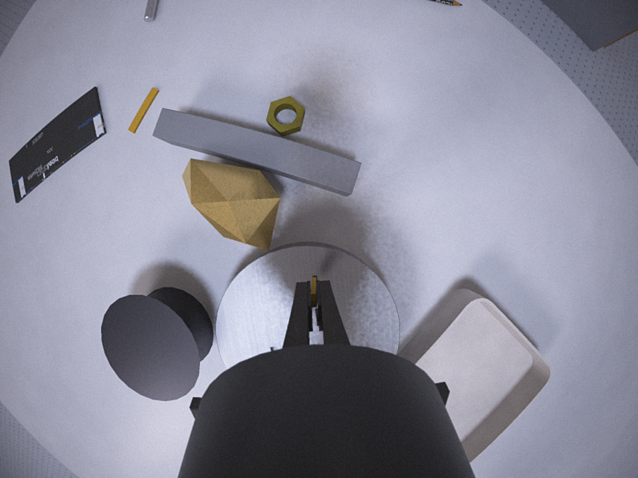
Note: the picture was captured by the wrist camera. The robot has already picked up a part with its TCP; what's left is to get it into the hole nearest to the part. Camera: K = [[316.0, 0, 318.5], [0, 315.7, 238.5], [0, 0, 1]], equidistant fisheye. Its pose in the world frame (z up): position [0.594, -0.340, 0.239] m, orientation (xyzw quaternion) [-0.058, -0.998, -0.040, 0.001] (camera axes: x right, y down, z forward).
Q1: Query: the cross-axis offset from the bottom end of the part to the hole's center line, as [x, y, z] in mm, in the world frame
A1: [-0.5, 0.5, 0.0]

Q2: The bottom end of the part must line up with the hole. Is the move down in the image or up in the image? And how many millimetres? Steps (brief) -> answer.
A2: Tip at (314, 282), hole at (315, 281)
Gap along the axis ≈ 7.1 mm
Pushed straight in, it lands at (314, 280)
Its miss has a component of 0.7 px up in the image
Scale that way ≈ 1.45 px/mm
Offset = 0.7 / 1.45 = 0.5 mm
So: down, 0.5 mm

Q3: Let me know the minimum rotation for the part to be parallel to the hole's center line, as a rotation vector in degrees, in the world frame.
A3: [0, 0, 0]

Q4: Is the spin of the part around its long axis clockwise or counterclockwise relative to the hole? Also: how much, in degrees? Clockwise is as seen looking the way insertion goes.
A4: clockwise, 3 degrees

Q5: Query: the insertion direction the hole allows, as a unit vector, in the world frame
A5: [0.00, 0.00, -1.00]

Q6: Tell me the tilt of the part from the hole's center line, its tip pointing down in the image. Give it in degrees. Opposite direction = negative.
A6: 0

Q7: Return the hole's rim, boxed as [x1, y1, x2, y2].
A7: [312, 275, 318, 286]

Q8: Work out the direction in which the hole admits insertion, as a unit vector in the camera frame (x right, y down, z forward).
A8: [-0.01, -0.08, 1.00]

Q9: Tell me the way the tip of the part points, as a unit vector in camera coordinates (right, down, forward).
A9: [-0.01, -0.08, 1.00]

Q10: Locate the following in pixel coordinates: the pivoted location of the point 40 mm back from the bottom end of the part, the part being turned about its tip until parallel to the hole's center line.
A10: (313, 299)
